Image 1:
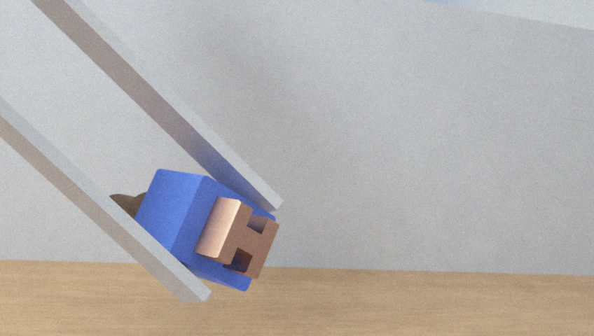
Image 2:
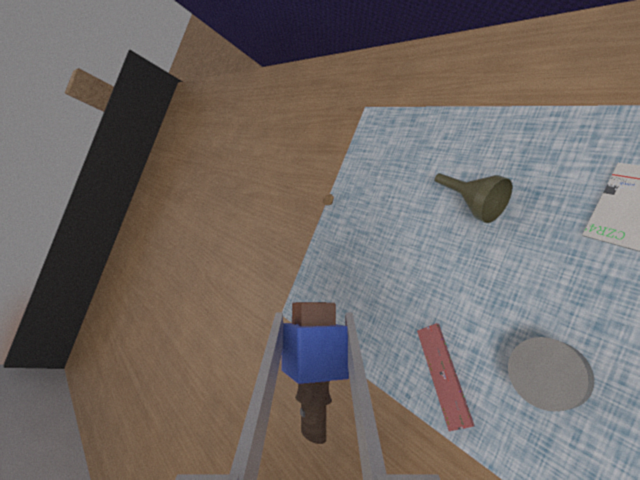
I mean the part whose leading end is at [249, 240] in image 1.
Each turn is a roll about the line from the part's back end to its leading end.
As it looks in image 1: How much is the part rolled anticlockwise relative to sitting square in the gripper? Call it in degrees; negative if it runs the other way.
20

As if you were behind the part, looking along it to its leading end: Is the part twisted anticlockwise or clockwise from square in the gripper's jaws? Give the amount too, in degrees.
clockwise, 20°

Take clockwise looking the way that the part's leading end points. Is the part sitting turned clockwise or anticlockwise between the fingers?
clockwise

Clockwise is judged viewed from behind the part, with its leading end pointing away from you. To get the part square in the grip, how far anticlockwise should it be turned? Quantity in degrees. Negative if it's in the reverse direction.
20
